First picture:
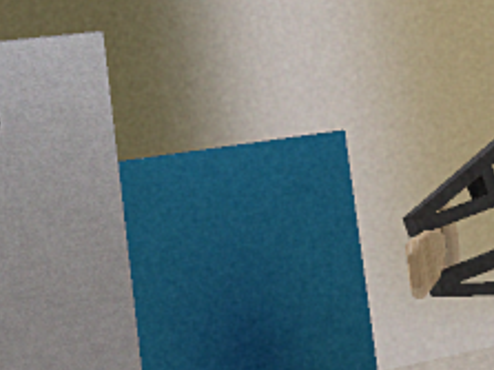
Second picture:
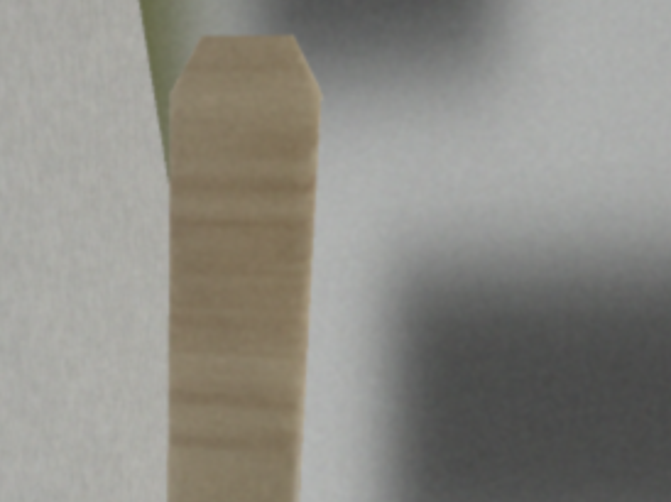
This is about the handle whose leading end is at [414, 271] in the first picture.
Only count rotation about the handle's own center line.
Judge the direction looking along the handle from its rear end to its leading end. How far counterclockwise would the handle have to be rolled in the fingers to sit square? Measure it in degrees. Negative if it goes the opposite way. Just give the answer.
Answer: -13
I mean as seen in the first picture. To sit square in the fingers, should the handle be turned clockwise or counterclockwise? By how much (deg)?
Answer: 13° counterclockwise
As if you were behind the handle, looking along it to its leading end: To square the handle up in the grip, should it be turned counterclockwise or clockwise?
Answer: Clockwise
